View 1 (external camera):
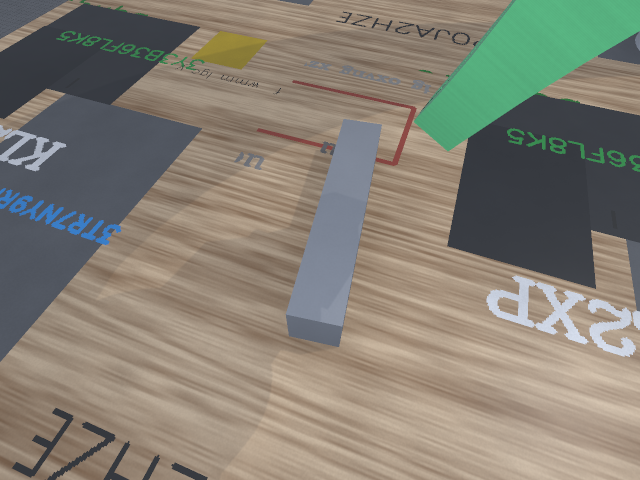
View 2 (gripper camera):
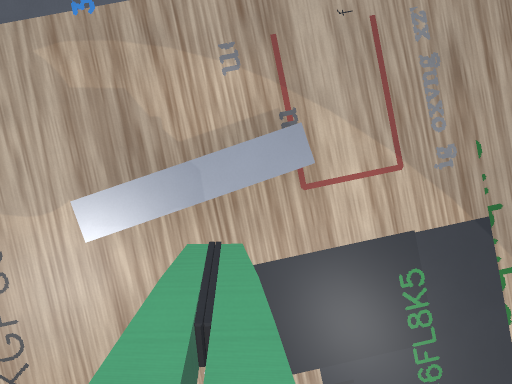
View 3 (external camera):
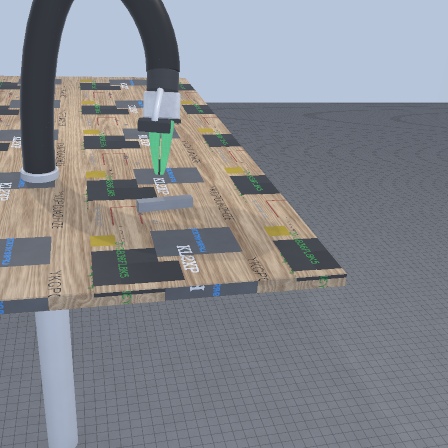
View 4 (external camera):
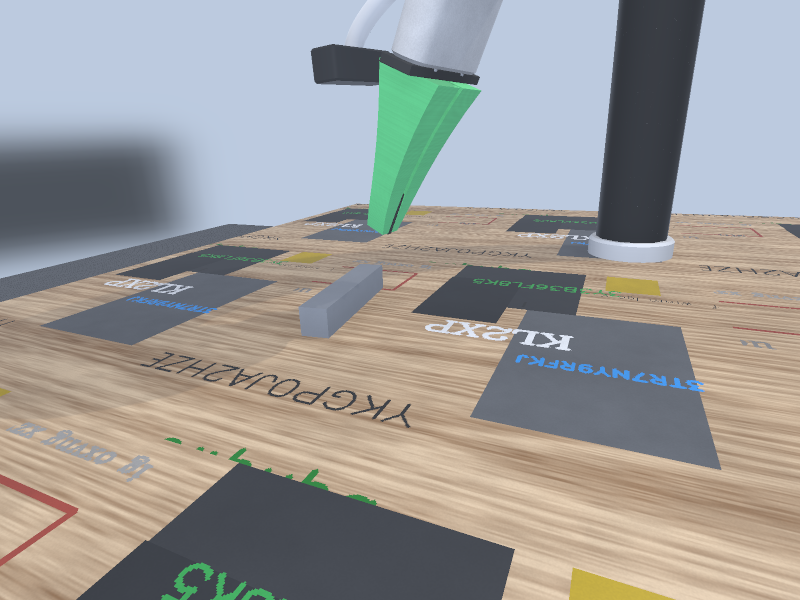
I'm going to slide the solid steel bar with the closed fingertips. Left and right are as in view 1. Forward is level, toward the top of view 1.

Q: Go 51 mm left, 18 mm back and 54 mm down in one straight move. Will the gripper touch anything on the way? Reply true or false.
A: true
